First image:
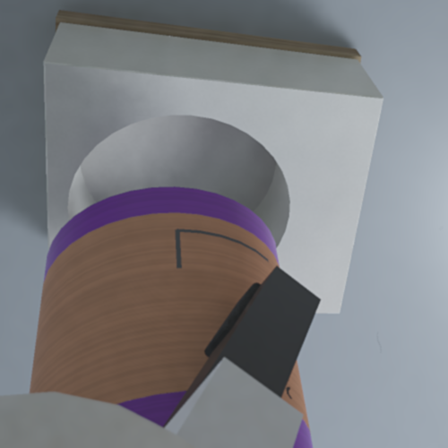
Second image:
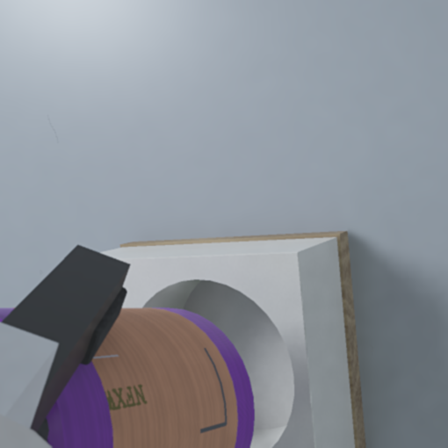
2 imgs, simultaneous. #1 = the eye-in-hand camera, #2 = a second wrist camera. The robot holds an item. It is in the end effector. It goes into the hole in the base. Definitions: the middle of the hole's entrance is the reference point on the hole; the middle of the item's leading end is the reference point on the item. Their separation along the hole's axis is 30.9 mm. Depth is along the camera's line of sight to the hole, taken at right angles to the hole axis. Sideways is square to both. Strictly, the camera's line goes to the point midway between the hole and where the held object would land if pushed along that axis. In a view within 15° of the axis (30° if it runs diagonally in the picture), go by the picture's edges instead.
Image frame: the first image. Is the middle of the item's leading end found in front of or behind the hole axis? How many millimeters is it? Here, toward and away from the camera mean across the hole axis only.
1.2 mm in front
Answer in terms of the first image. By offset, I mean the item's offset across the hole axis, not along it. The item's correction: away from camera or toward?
Away from the camera.
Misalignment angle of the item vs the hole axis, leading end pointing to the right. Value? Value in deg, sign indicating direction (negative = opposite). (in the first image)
-1
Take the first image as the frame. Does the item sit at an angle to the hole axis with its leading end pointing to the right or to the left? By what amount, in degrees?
1° left
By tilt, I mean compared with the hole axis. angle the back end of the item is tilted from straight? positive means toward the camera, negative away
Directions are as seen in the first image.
-13°
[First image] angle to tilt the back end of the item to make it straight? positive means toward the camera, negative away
+13°
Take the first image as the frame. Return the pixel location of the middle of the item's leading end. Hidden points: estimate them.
[167, 262]
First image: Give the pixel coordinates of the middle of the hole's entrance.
[184, 212]
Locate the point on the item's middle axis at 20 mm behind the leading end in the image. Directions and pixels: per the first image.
[169, 317]
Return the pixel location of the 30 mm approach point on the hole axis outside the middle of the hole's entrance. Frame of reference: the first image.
[187, 263]
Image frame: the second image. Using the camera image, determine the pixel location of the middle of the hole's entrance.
[205, 374]
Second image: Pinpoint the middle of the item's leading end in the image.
[170, 408]
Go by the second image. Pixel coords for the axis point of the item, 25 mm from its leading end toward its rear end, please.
[118, 419]
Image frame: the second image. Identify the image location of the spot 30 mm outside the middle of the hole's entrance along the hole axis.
[157, 403]
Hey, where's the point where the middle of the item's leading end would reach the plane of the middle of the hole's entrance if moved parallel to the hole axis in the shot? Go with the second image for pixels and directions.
[218, 377]
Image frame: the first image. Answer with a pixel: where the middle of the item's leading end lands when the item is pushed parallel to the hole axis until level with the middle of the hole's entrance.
[167, 209]
